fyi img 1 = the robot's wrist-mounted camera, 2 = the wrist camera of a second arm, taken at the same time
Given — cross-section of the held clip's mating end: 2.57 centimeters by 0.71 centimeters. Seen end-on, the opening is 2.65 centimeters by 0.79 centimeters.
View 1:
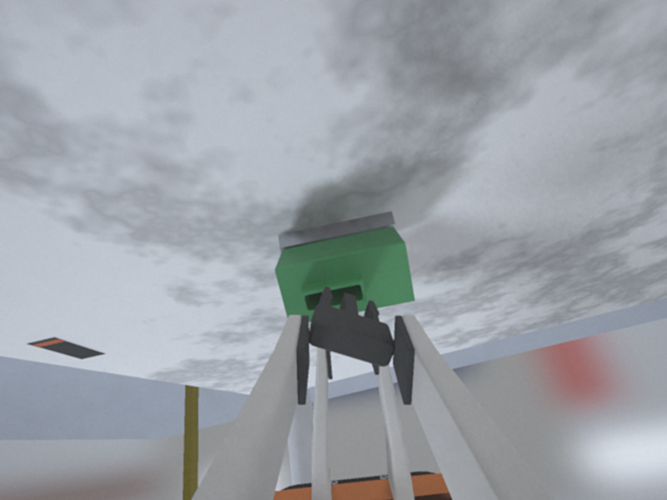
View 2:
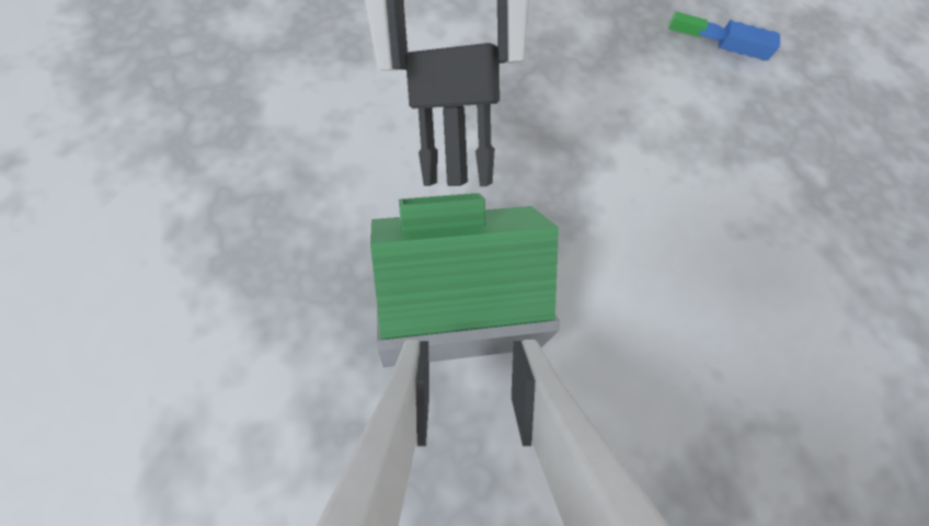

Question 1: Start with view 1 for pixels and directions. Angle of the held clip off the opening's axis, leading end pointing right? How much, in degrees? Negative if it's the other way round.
0
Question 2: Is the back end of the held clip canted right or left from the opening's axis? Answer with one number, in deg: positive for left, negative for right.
0
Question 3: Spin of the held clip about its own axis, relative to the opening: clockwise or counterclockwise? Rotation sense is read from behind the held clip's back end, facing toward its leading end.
clockwise
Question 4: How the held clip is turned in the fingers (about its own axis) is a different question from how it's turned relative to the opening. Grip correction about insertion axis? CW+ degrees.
-18°
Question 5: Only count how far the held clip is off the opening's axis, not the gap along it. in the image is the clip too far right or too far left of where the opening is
too far right
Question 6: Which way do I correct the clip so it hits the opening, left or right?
left
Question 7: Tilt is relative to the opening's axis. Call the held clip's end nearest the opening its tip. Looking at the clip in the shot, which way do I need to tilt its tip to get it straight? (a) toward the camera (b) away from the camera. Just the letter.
a
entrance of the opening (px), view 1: (333, 297)
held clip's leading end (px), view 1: (347, 301)
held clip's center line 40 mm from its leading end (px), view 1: (351, 340)
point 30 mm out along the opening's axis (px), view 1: (335, 328)
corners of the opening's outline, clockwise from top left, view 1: (303, 295), (360, 284), (363, 299), (307, 311)
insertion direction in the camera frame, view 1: [-0.01, -0.27, 0.96]
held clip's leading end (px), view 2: (457, 184)
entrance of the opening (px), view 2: (441, 199)
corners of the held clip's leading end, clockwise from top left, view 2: (422, 186), (431, 183), (493, 183), (486, 186)
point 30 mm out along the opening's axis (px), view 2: (436, 108)
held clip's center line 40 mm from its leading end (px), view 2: (451, 59)
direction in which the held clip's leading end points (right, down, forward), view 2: [0.06, 0.95, 0.31]
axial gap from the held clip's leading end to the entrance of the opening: 4.7 mm
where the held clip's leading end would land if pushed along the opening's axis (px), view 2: (458, 198)
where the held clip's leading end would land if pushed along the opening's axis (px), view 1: (346, 296)
